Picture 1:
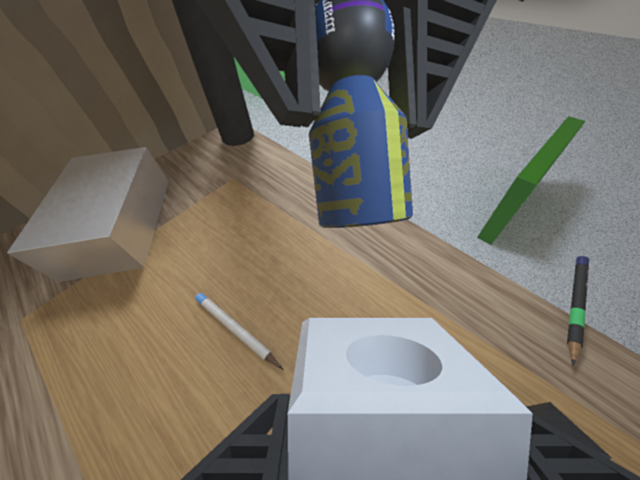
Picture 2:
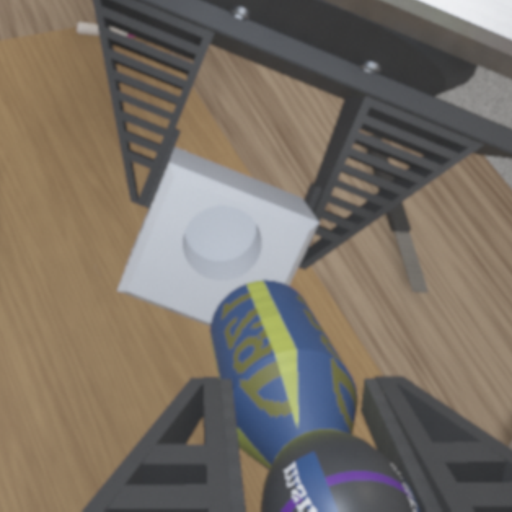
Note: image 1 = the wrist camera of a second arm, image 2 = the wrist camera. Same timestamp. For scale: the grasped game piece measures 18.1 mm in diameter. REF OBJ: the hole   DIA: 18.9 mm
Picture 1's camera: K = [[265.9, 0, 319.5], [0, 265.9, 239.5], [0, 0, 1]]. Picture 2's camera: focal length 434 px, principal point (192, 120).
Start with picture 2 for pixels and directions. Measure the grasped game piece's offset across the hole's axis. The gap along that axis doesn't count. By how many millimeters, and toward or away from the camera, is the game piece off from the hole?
3.6 mm away from the camera.
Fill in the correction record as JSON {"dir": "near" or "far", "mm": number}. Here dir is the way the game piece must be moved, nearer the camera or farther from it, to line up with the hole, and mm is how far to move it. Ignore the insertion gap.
{"dir": "near", "mm": 3.6}
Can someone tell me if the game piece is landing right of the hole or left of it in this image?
It's landing right of it.
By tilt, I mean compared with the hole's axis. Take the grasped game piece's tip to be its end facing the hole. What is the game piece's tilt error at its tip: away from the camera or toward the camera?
The tip is off by 2.4° toward the camera.
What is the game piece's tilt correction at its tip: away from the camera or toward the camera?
The tip needs 2.4° away from the camera.
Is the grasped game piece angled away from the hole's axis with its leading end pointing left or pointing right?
Left
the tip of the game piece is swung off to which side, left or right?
left
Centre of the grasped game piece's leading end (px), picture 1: (364, 222)
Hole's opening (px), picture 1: (391, 356)
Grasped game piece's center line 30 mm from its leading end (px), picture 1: (349, 59)
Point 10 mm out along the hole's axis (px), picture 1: (393, 309)
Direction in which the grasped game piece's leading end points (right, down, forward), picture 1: [0.11, 0.99, 0.12]
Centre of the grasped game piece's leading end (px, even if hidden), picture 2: (260, 326)
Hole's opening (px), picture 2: (222, 243)
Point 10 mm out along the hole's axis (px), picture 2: (224, 263)
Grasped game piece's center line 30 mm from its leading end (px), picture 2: (330, 502)
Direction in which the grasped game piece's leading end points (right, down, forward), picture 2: [-0.10, -0.17, 0.98]
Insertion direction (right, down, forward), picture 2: [0.02, -0.15, 0.99]
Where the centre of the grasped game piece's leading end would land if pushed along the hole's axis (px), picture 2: (244, 254)
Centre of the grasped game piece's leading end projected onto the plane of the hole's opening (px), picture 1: (362, 354)
